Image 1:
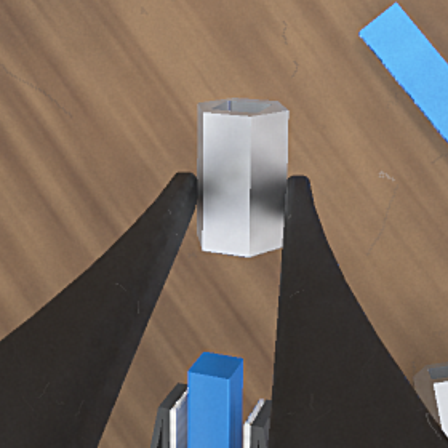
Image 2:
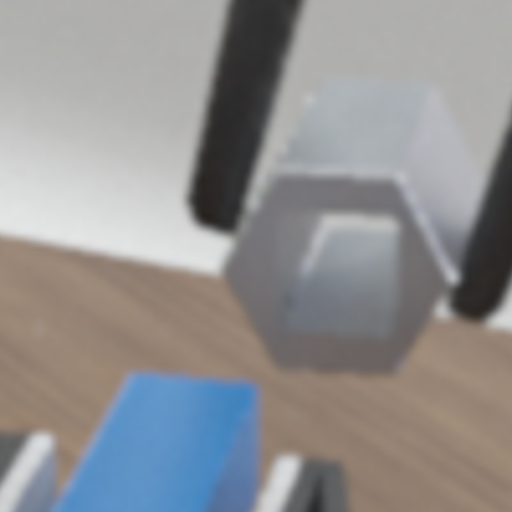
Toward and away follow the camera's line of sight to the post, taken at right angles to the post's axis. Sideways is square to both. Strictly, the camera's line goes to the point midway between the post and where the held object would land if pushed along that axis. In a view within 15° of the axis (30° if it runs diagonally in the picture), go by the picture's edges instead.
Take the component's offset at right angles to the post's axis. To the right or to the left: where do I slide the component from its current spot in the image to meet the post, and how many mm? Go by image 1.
To the left, 5 mm
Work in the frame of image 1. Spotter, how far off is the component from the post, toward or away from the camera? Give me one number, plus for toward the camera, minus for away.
+5 mm
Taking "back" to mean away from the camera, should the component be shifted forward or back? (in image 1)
back
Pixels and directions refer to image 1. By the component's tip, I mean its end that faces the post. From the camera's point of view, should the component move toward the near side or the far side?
Toward the far side.
